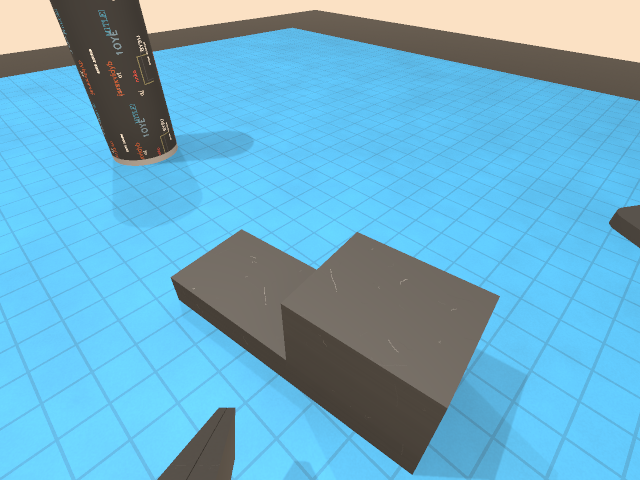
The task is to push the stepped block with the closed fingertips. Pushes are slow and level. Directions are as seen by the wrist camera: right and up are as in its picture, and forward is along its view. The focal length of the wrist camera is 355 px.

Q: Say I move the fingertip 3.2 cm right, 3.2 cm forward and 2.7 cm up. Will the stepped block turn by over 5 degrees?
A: No.

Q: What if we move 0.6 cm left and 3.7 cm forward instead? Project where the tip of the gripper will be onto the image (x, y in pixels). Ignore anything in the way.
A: [237, 379]

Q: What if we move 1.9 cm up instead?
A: [228, 366]
